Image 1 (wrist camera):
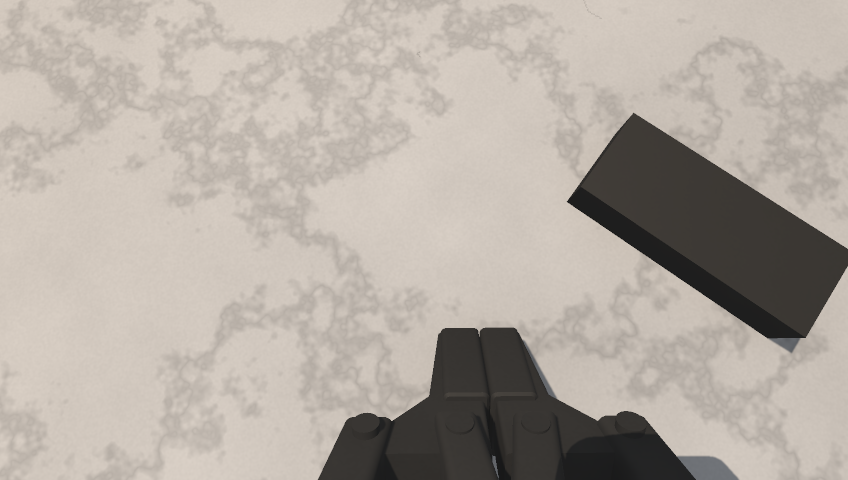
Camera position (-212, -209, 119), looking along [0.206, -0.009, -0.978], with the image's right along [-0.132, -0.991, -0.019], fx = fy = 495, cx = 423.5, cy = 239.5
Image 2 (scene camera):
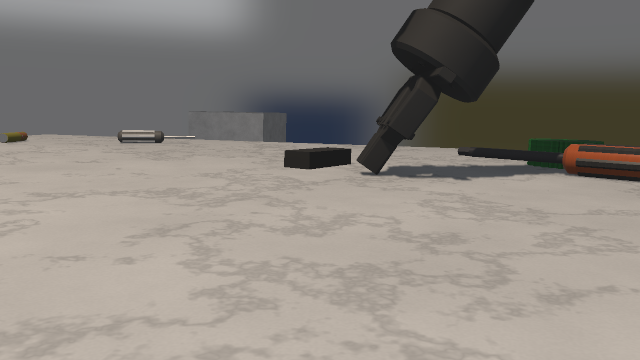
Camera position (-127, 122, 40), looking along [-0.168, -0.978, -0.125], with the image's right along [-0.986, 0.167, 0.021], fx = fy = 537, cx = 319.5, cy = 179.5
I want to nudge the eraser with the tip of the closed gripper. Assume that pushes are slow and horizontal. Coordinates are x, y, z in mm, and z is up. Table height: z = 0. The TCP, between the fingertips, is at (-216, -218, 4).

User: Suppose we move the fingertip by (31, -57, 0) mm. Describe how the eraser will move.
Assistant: It slides, and turns clockwise by about 40° (seen from above).

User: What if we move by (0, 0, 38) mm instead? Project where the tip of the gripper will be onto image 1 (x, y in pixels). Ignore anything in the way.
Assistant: (500, 360)

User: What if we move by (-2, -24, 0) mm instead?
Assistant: (585, 348)

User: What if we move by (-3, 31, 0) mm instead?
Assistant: (341, 387)
